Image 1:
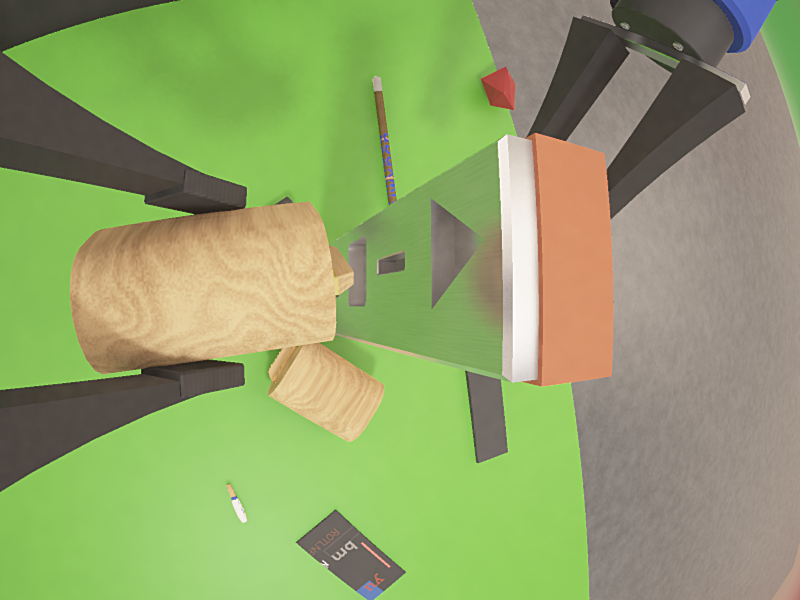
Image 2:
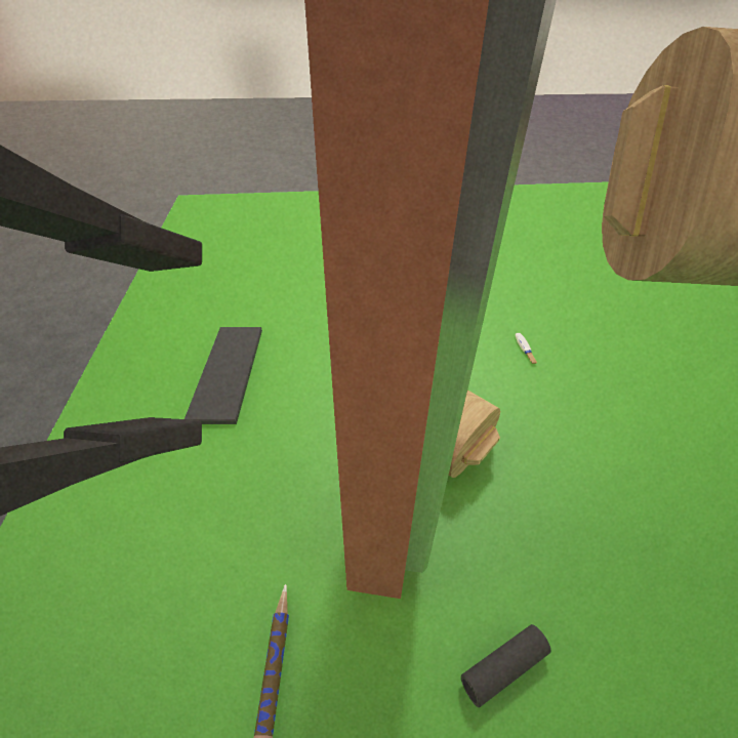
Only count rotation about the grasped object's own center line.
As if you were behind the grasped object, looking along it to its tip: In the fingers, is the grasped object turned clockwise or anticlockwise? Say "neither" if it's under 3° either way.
Clockwise
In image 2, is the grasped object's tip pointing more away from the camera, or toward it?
Toward
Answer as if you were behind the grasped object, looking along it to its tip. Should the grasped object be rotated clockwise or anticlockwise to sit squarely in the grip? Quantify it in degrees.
Anticlockwise, 25.9°
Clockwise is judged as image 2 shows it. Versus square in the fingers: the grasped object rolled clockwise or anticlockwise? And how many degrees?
Anticlockwise, 25.9°
